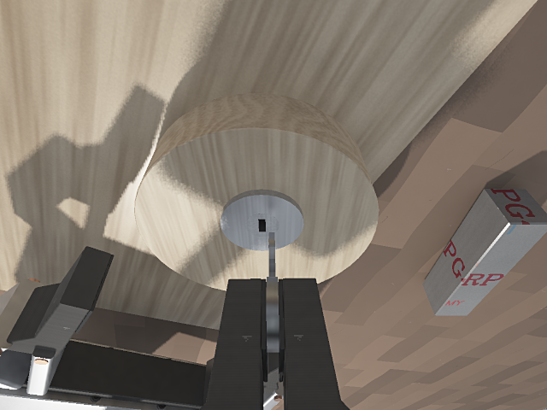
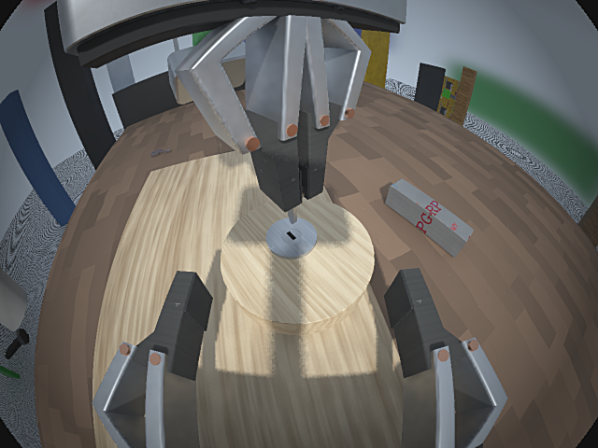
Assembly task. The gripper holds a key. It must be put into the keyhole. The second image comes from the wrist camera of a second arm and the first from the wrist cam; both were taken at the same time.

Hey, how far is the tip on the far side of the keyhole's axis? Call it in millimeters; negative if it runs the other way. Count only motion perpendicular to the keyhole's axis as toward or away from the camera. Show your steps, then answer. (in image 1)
Image 1: tip at (271, 234), keyhole at (262, 225)
Image 2: tip at (292, 222), keyhole at (291, 235)
Let g be the gap along the axis, d the offset away from image 1's camera, and s the offset to the right in image 1
s ≈ 3.4 mm
In image 1 it looks 3.0 mm out along the axis: 0.74 g + 0.67 d - 0.01 s = 3.0
In image 2 it looks 7.5 mm out along the axis: 0.64 g - 0.66 d + 0.4 s = 7.5
Solving: g = 6.7 mm, d = -2.8 mm
=> -2.8
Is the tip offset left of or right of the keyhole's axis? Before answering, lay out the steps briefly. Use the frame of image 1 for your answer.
Tip at (271, 234), keyhole at (262, 225)
Gap along the axis ≈ 6.7 mm
Pushed straight in, it lands at (271, 220)
Its miss has a component of 9.4 px right
Scale that way ≈ 2.77 px/mm
Offset = 9.4 / 2.77 = 3.4 mm
=> right
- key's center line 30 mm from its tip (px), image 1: (272, 317)
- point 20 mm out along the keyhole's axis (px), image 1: (261, 272)
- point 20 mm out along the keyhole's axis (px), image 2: (289, 211)
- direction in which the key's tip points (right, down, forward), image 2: [0.03, 0.68, 0.73]
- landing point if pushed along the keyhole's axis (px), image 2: (293, 230)
